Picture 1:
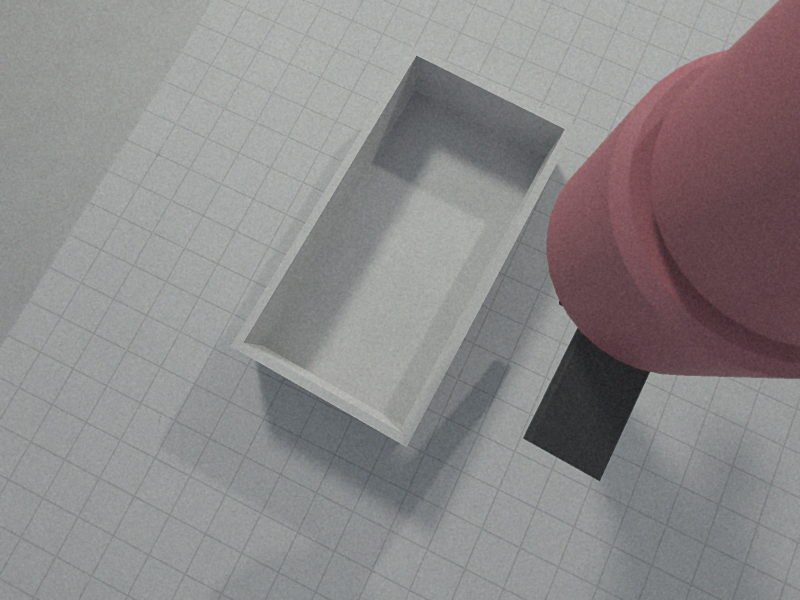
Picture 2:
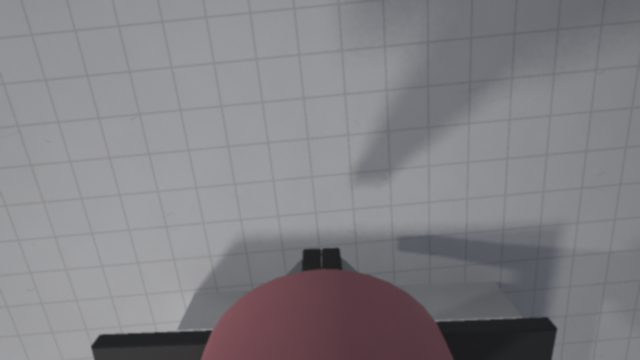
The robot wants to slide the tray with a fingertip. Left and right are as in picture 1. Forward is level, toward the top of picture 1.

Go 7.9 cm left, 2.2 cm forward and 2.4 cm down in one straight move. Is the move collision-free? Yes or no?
No
